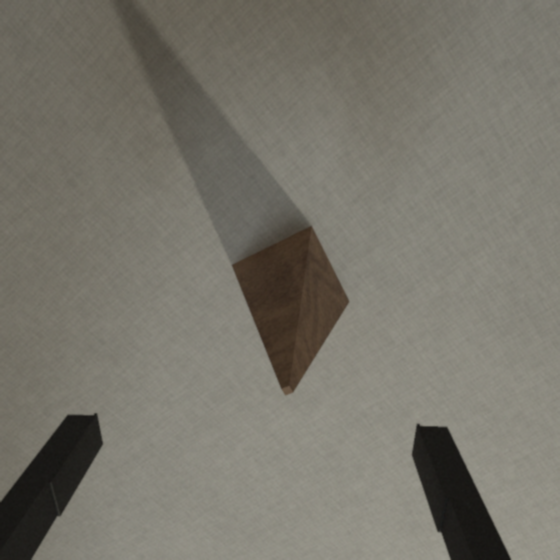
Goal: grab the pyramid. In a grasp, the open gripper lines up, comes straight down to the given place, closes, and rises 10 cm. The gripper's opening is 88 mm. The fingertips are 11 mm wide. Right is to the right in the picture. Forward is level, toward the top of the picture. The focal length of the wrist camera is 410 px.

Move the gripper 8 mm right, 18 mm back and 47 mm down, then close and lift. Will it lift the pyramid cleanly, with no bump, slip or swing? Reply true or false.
false

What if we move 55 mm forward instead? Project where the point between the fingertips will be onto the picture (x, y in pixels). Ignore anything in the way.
[249, 247]

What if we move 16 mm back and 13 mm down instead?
[260, 444]

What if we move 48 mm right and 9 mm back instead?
[425, 464]

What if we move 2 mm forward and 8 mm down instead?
[257, 408]
